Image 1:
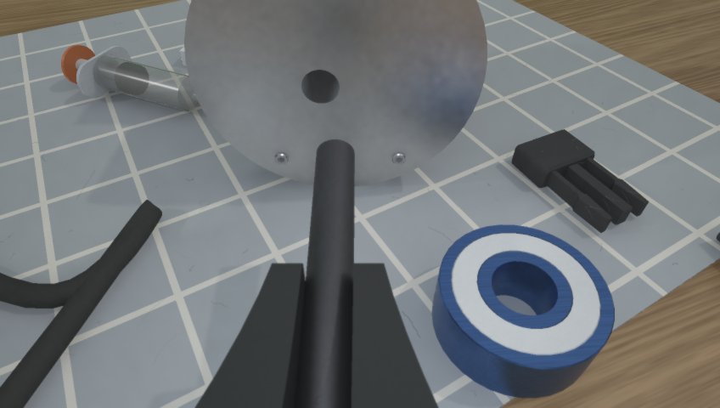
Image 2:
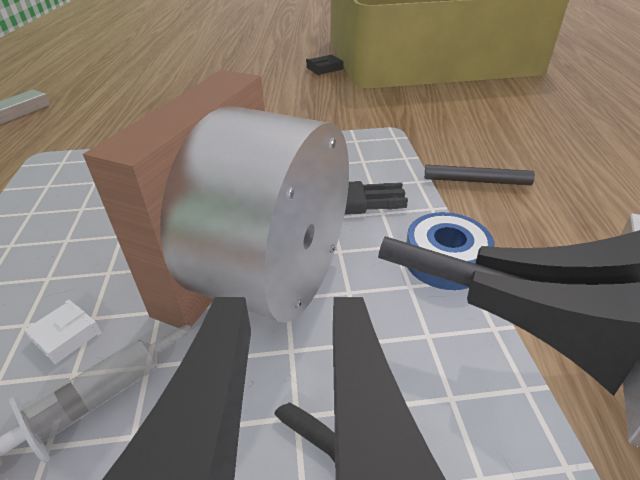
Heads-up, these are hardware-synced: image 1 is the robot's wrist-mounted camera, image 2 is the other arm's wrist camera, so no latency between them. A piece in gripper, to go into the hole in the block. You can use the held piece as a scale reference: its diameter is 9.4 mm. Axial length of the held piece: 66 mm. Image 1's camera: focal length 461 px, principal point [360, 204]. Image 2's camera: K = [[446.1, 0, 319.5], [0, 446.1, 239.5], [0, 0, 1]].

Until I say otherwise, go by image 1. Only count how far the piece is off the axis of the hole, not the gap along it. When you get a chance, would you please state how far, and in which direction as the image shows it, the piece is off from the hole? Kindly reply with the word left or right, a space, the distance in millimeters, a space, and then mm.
right 5.5 mm
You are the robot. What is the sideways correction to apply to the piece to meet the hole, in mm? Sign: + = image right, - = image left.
-5.5 mm
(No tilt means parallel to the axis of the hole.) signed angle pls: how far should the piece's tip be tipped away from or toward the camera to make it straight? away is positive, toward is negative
+4°
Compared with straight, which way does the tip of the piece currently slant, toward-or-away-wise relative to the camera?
Toward the camera
